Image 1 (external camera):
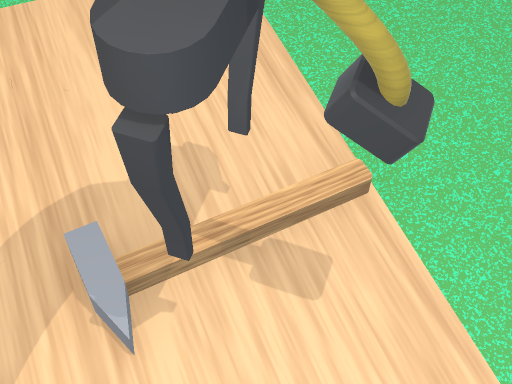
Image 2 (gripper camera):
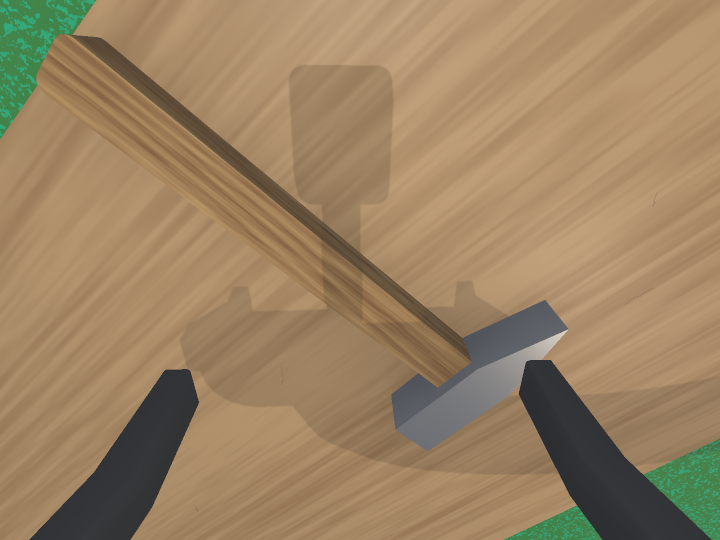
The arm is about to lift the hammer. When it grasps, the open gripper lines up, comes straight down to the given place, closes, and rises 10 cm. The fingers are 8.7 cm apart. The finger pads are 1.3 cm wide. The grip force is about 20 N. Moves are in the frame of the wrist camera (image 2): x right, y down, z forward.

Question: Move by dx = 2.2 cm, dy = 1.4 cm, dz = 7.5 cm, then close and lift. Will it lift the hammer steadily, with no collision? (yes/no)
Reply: no

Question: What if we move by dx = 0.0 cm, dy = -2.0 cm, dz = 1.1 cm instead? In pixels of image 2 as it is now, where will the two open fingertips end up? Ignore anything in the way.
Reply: (211, 309) and (509, 302)

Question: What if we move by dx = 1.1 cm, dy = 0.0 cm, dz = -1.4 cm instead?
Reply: (216, 403) and (592, 393)
